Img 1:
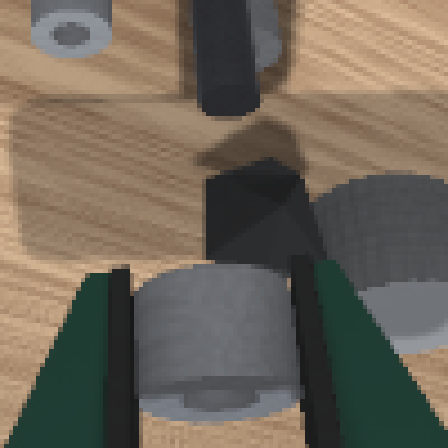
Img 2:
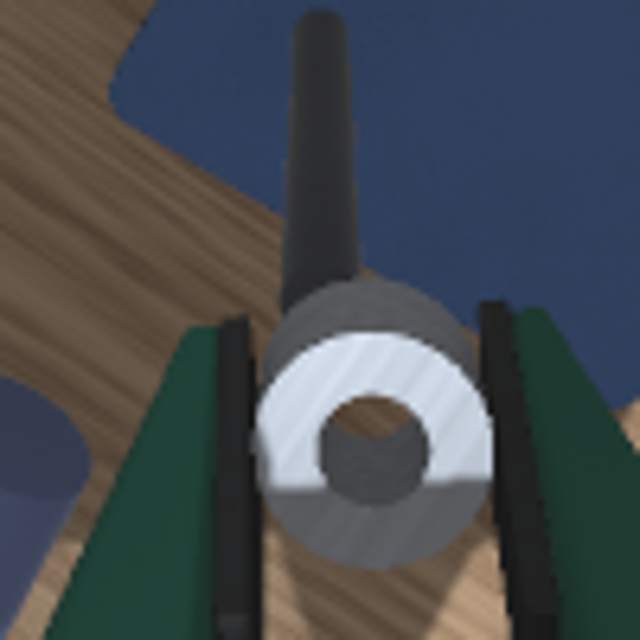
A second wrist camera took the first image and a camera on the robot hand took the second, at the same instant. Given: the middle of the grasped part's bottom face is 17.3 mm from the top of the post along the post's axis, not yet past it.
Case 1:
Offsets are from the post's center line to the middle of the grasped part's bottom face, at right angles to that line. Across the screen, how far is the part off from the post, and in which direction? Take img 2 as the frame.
3 mm to the right
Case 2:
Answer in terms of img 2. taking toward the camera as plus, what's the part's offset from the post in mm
+3 mm
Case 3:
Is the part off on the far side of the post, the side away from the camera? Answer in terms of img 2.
No
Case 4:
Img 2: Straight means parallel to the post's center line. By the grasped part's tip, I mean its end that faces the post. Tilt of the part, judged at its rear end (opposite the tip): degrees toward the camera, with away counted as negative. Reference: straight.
6°
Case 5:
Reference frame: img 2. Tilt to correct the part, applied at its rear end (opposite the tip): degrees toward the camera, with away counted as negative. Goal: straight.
-6°
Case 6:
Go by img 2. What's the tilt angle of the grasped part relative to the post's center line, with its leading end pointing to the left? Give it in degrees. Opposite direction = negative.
0
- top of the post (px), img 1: (229, 102)
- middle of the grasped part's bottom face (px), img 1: (211, 291)
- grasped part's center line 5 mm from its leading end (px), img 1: (216, 349)
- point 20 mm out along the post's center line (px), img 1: (250, 303)
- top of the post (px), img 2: (321, 304)
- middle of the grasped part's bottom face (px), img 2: (369, 385)
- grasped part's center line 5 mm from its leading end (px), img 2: (371, 420)
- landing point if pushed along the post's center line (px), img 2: (362, 264)
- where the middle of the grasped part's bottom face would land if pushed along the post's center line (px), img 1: (197, 120)
